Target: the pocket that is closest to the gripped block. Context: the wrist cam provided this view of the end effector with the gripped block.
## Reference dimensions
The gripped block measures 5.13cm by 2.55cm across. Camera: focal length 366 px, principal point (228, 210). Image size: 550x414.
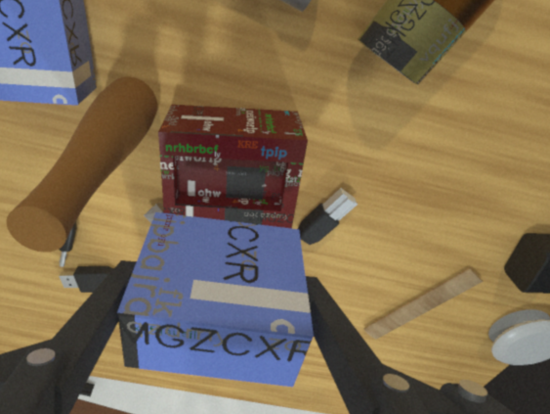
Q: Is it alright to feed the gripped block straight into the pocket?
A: No. Roll the gripped block 3° anticlockwise, as seen from its back end. Then guide it straight in.
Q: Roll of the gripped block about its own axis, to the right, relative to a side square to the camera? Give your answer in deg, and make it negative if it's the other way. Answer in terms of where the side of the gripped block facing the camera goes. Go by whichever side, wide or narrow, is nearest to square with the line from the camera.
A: 0
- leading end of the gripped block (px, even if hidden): (224, 246)
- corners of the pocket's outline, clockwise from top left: (172, 155), (288, 162), (281, 211), (174, 205)
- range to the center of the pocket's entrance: 17.5 cm
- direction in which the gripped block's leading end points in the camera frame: [0.07, -0.59, 0.80]
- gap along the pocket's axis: 44.8 mm
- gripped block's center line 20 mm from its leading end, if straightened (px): (221, 285)
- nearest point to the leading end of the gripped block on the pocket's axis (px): (225, 246)
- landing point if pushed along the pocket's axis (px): (228, 185)
